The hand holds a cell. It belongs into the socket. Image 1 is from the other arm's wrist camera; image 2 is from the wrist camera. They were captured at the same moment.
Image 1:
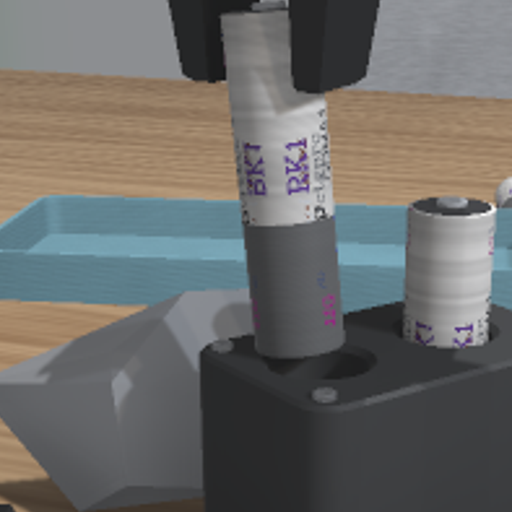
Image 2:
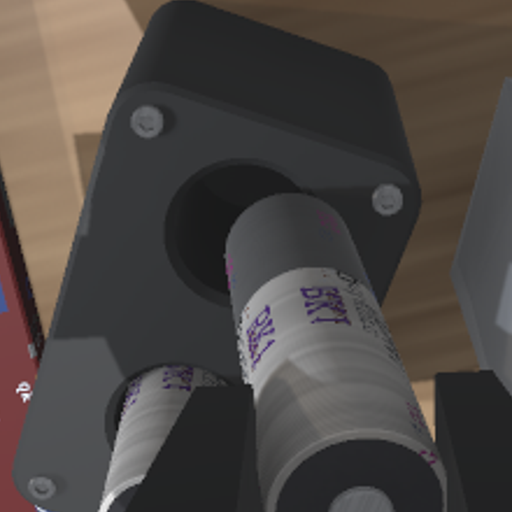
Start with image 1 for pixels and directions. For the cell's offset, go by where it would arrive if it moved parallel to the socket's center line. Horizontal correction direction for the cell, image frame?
right

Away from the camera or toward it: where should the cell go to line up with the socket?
Toward it

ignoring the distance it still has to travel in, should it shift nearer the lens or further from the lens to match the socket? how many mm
nearer the lens, 5 mm

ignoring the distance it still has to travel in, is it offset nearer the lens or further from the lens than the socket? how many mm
further from the lens, 5 mm

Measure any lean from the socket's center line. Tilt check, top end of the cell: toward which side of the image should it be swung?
Right

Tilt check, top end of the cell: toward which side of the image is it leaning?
Left

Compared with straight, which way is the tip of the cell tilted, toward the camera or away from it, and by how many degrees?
Toward the camera, 3.0°

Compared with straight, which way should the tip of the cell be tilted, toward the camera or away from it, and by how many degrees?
Away from the camera, 3.0°

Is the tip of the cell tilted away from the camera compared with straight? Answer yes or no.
no
